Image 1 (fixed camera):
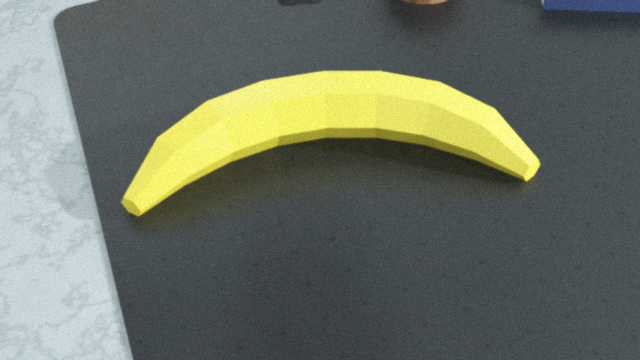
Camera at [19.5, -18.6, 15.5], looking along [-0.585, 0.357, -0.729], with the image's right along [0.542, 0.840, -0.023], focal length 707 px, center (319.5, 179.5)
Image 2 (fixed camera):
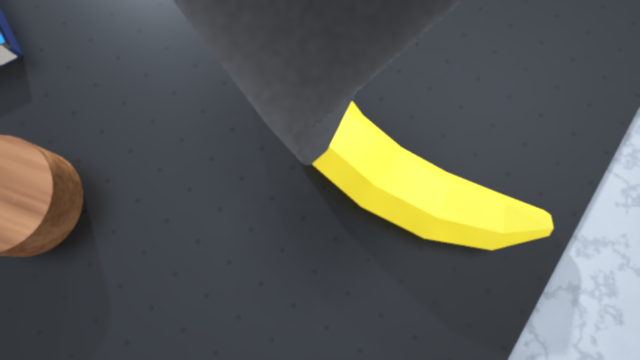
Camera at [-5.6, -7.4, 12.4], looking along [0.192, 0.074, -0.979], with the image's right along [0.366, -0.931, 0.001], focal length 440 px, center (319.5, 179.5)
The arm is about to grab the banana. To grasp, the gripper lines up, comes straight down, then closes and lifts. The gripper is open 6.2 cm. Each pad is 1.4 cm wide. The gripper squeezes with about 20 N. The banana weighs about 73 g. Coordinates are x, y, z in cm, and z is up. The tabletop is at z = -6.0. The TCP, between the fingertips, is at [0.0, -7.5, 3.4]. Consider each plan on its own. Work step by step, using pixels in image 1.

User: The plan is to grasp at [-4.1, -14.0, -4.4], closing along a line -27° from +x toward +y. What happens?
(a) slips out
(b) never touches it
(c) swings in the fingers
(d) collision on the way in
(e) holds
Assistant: Open fingertips: [126, 75] and [114, 173]
Their height above the table: 1.6 cm
Way in: clear.
Between the pads: nothing. They close 0.4 cm short of it.
Answer: b

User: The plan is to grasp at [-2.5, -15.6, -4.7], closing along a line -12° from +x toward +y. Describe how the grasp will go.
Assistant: Open fingertips: [89, 117] and [111, 219]
Their height above the table: 1.3 cm
Way in: clear.
Between the pads: nothing. They close 0.3 cm short of it.
Answer: The fingers miss it, and close on air.

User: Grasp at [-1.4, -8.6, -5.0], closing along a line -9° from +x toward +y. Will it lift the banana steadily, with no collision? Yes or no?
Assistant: Open fingertips: [241, 78] and [291, 165]
Their height above the table: 1.0 cm
Way in: clear.
The fingers overlap it by 1.5 cm from their tips.
Width at the pads: 2.9 cm
Once gripped, the pads press on it about 5° from head-on.
Weight: about 73 g
Center of mass: [325, 122], 2.6 cm horizontally from the middle of where it's gripped
The pads can hold that.
Answer: Yes
